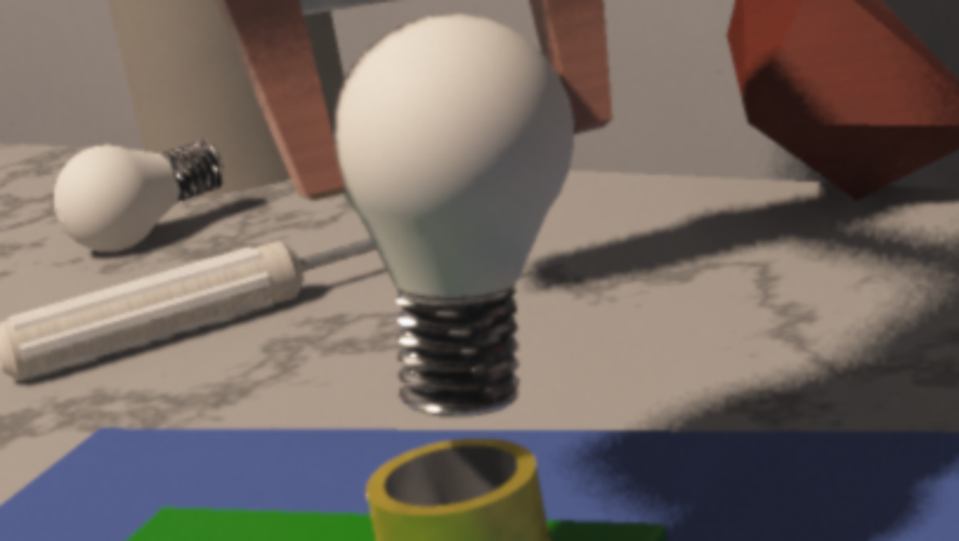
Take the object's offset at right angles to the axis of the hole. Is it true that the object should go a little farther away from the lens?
No

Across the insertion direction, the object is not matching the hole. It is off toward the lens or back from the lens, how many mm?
Back from the lens, 7 mm.

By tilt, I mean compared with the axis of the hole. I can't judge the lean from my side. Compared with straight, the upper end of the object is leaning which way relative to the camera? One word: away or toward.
away

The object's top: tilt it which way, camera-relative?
Toward the camera.

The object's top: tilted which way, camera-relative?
Away from the camera.

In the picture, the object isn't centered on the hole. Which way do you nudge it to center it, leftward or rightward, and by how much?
Leftward, 3 mm

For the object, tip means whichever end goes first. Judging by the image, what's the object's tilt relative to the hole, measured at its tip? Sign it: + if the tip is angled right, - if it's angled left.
-9°

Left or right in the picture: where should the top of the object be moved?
Left
